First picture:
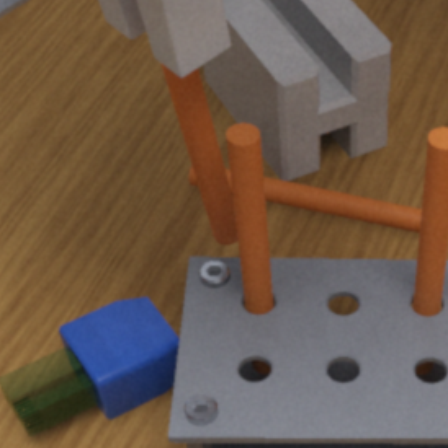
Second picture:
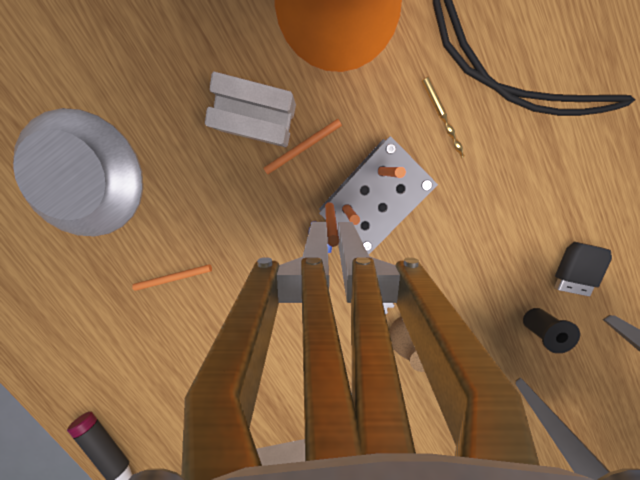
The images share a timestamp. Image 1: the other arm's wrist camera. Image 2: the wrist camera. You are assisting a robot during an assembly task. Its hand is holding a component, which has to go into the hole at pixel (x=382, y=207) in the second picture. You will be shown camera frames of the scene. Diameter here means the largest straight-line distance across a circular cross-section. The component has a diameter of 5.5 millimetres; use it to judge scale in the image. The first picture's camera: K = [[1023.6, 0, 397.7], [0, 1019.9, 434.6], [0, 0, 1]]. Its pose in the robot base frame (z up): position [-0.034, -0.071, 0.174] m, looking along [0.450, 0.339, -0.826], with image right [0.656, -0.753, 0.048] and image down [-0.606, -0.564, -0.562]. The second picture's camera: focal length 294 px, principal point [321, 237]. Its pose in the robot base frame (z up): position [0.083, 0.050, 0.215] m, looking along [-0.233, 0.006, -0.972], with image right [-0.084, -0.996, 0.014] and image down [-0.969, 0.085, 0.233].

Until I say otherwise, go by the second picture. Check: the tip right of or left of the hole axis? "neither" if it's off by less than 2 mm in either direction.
Left
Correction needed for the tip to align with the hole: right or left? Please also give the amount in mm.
Right, 35 mm
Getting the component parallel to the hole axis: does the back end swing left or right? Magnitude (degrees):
Right, 0.8°
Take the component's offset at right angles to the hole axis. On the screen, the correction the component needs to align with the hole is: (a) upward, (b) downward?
(b) downward
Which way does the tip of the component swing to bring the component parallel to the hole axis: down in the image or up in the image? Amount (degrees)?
Down, 6.9°
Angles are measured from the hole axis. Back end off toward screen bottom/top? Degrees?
Toward screen bottom, 6.9°
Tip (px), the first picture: [228, 234]
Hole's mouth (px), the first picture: [343, 368]
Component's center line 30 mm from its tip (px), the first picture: [194, 117]
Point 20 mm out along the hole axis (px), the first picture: [343, 297]
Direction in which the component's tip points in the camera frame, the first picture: [0.05, 0.50, 0.87]
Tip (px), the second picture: [329, 206]
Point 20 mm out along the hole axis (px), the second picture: [389, 212]
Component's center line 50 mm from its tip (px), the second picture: [332, 232]
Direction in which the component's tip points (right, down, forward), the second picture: [0.00, -0.35, 0.94]
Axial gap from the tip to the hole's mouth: 8 mm
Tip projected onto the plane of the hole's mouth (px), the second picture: [329, 205]
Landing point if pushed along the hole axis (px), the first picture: [231, 261]
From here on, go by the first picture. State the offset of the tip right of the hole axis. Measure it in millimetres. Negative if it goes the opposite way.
-20
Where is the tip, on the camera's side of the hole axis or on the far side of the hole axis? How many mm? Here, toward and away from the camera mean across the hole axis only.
Far side, 29 mm
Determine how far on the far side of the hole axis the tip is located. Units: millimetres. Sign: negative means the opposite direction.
29
